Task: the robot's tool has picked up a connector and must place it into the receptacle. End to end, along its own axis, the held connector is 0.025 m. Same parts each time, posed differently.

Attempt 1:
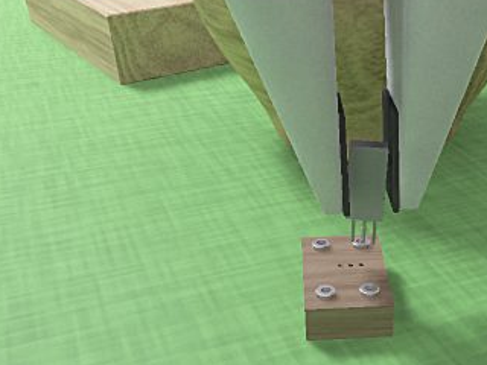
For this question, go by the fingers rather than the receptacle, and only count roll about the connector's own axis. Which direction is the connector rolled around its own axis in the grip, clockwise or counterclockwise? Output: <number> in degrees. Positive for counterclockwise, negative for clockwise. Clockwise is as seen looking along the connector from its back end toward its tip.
-10.2
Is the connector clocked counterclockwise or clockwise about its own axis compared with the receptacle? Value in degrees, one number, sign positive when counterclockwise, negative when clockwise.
-9.9
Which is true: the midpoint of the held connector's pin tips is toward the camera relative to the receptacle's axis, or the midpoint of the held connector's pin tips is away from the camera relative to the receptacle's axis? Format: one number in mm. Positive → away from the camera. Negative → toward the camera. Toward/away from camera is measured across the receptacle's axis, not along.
1.4
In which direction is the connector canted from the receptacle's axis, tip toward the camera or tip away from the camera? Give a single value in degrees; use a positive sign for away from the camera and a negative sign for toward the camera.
3.6
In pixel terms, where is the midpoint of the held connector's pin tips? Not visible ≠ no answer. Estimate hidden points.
[362, 242]
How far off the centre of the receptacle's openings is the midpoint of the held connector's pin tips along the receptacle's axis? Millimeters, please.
5.5 mm

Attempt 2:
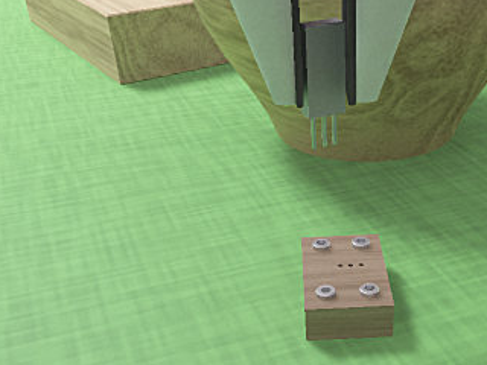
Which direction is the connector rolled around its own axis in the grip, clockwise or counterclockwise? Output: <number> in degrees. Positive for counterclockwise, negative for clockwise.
23.2
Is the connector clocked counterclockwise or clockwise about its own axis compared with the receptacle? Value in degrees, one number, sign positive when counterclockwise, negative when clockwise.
23.2
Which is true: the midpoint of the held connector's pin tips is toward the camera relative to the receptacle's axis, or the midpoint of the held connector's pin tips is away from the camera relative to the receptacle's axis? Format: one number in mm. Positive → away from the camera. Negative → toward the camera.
1.0
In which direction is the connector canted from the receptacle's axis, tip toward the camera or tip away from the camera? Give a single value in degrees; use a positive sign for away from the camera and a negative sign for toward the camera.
0.0
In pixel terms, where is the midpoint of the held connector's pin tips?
[324, 145]
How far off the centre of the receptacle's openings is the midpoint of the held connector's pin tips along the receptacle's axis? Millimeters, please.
30.0 mm

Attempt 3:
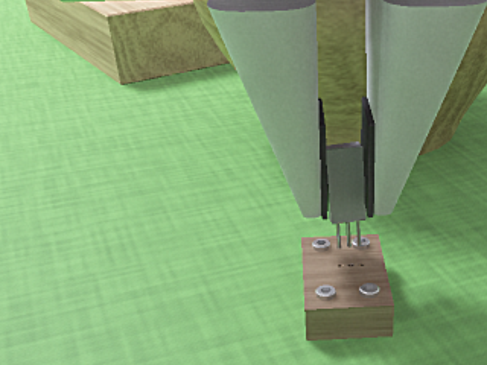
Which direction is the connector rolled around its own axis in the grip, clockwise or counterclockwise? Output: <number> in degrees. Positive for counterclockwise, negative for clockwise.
7.3
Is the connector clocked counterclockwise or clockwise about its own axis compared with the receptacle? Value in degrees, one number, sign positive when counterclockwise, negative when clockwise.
7.4
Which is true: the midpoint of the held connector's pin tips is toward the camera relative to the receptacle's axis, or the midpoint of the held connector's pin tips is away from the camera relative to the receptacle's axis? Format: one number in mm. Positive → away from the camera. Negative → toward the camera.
5.9
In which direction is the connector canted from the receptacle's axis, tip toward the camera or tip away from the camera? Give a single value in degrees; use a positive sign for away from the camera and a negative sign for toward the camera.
-6.2
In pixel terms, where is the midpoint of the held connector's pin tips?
[349, 246]
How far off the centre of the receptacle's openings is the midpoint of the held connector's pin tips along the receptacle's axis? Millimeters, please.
1.7 mm

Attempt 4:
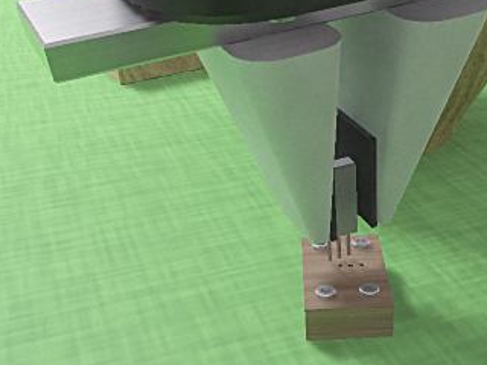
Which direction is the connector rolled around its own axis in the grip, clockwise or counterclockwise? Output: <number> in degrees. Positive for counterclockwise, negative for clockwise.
-4.8
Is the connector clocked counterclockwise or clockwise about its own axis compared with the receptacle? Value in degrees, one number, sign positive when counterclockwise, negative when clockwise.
19.4
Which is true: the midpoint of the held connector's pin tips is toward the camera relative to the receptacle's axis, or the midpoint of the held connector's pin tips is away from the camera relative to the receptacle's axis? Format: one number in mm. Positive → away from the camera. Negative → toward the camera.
1.7
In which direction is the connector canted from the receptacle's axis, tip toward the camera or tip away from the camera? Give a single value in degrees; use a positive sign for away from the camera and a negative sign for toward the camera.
5.2
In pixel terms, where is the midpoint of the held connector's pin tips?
[339, 257]
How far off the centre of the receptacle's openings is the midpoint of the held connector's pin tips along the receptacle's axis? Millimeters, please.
1.2 mm

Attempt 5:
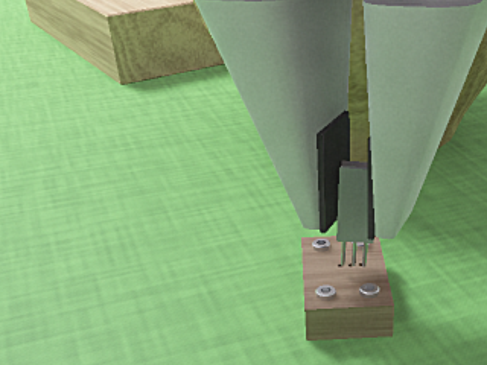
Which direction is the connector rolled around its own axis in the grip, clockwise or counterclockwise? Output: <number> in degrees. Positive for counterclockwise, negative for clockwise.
16.6
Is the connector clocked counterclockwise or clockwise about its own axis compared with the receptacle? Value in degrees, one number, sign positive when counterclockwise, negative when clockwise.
-5.9
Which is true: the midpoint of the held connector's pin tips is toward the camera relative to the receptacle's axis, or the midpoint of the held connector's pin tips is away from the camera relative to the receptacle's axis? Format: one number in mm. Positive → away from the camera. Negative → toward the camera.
-3.9
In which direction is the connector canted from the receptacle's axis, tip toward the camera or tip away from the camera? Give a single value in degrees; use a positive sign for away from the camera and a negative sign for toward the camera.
-0.4
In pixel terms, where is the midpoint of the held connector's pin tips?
[353, 265]
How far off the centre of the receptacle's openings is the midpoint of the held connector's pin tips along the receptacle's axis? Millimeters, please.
2.3 mm

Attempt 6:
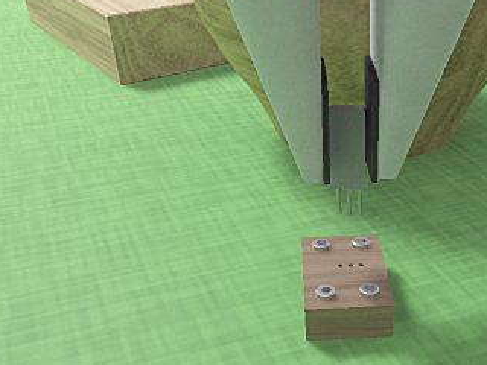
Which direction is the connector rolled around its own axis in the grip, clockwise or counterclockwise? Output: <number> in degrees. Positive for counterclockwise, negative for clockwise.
-14.2
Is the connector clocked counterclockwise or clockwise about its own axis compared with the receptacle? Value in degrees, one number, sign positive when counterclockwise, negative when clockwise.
-14.2
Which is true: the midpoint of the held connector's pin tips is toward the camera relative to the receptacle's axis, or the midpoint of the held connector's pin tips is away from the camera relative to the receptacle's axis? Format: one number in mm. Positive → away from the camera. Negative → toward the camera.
4.5
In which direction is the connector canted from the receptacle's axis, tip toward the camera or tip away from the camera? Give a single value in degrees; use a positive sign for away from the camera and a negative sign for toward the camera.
-4.4
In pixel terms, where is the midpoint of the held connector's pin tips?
[349, 214]
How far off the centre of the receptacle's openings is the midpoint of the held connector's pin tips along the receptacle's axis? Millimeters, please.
11.3 mm

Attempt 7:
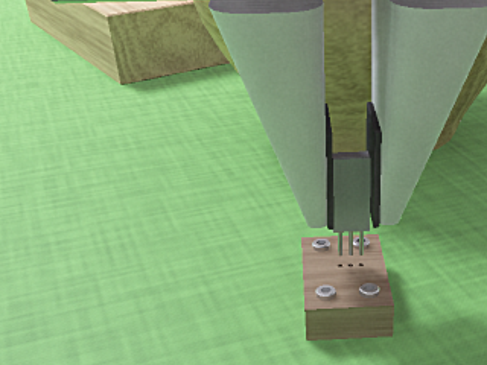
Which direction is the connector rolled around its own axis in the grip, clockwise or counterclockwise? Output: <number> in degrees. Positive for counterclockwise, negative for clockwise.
0.0
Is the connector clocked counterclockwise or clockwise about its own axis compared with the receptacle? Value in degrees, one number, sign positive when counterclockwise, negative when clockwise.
0.0
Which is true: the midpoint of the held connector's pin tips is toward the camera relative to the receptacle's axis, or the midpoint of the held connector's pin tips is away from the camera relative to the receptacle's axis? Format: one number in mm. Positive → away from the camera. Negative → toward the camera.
0.0
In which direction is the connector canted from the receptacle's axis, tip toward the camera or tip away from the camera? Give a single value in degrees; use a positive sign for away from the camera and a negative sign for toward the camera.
0.0
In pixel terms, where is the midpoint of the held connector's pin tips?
[350, 254]
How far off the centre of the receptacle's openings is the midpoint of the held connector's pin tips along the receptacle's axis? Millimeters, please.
2.9 mm

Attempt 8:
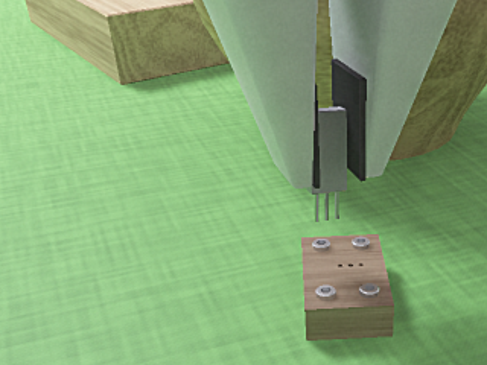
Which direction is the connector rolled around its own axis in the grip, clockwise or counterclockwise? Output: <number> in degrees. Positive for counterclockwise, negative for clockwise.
1.8
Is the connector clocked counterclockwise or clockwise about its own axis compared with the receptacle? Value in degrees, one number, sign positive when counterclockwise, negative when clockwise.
18.1
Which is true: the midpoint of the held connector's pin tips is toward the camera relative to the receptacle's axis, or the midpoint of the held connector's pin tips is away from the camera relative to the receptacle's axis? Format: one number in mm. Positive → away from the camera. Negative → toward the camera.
2.1
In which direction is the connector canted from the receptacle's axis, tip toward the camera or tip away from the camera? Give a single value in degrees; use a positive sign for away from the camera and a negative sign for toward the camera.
-8.1
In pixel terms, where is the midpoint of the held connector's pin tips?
[326, 220]
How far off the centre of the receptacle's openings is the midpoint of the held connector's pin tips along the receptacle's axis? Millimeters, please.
11.2 mm
